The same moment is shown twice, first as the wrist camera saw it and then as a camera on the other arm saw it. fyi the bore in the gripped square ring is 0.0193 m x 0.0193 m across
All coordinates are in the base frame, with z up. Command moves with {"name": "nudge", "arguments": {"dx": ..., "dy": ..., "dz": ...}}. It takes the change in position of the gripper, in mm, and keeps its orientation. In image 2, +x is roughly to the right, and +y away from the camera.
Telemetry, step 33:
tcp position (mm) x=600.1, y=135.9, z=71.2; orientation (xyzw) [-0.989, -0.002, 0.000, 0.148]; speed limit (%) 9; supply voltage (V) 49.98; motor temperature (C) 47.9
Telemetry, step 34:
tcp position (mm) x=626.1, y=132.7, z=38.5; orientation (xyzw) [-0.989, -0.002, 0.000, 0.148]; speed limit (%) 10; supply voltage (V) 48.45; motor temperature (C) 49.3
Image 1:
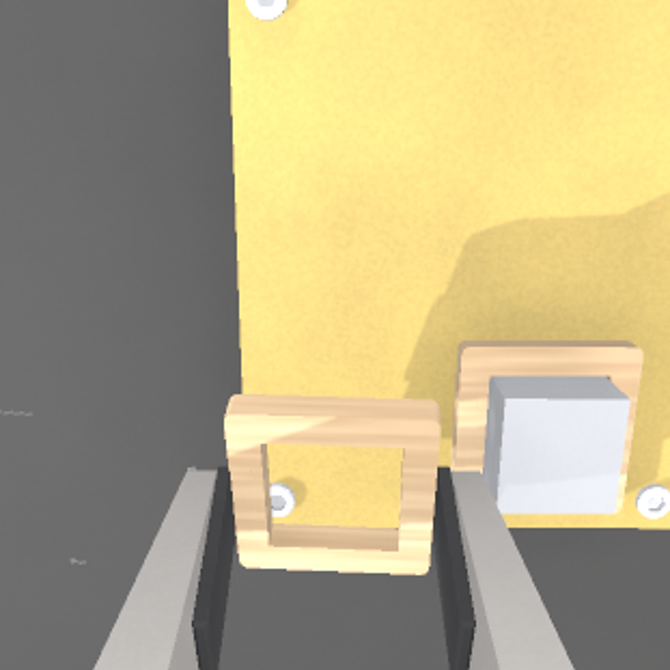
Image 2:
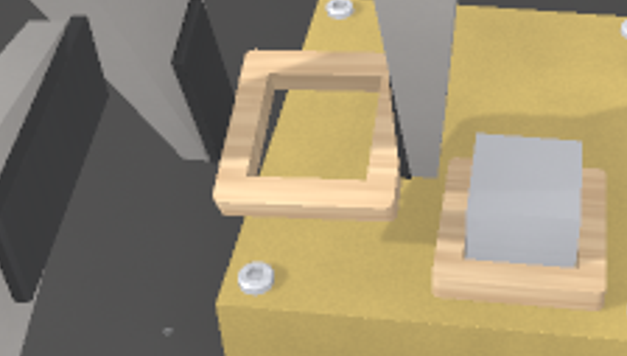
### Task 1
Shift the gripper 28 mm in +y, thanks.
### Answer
{"name": "nudge", "arguments": {"dx": 0.0, "dy": 28.0, "dz": 0.0}}
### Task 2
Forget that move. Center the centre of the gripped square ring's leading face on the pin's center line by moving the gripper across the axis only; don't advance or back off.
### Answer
{"name": "nudge", "arguments": {"dx": 34.1, "dy": 1.2, "dz": 0.0}}
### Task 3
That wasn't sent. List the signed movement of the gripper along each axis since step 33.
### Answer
x=26.0, y=-3.2, z=-32.7
